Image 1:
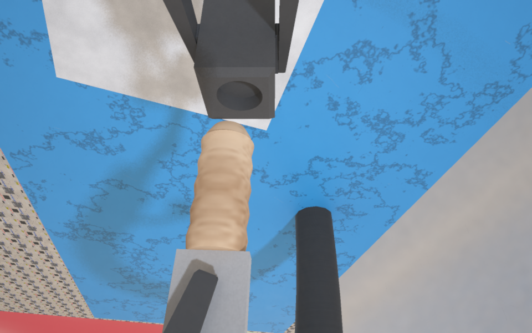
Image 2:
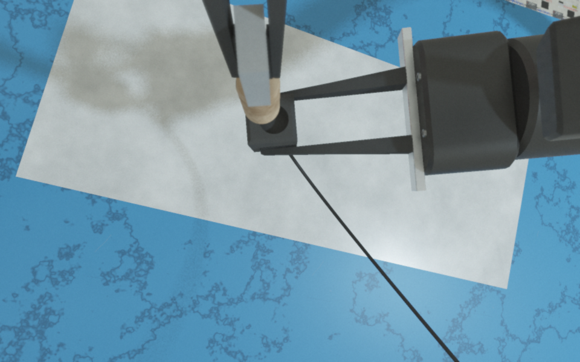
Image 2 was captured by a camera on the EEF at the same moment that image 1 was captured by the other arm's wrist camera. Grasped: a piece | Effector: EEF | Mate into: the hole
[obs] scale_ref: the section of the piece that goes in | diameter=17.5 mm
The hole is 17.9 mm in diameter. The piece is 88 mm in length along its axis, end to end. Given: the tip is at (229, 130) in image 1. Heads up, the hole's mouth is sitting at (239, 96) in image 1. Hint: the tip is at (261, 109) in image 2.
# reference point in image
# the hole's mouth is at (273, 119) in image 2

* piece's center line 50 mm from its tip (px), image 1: (214, 261)
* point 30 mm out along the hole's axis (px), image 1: (235, 165)
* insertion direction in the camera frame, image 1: [0.01, -0.89, 0.45]
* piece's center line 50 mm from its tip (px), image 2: (257, 78)
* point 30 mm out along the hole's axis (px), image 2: (271, 107)
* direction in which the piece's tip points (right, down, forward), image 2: [-0.04, 0.06, 1.00]
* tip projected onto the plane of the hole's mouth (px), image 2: (263, 113)
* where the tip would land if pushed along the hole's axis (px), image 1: (231, 106)

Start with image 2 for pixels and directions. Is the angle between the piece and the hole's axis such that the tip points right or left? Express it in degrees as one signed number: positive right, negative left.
-2.1

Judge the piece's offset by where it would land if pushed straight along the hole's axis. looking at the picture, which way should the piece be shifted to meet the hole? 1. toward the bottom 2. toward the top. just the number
1

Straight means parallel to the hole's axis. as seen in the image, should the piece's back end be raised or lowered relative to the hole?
it should be lowered.

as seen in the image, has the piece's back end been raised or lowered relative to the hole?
it's been raised.

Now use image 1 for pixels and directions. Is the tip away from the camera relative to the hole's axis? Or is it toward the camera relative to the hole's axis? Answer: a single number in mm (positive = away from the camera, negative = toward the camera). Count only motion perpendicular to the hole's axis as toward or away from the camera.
+6.6

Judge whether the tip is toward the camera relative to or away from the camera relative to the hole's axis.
away
